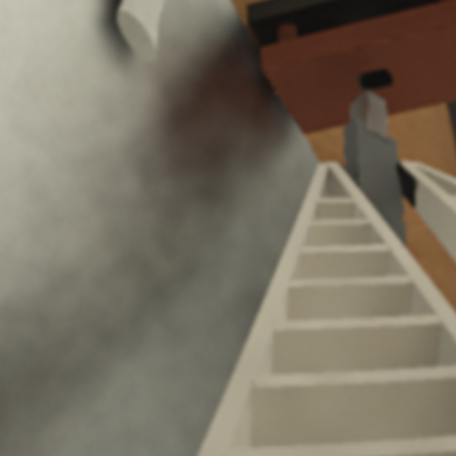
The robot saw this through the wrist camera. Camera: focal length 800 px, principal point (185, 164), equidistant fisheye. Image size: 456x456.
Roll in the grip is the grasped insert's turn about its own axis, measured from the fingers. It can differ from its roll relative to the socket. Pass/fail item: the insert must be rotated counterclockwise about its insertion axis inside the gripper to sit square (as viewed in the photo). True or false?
True

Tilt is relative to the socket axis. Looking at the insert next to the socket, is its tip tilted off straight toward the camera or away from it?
Its tip is tilted off away from the camera.

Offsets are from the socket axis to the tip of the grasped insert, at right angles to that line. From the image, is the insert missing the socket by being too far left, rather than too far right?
Yes

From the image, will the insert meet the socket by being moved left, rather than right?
No

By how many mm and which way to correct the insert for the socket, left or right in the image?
3 mm right

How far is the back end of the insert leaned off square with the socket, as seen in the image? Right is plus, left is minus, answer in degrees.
-2°

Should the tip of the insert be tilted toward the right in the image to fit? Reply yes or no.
no

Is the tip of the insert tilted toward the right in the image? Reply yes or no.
yes
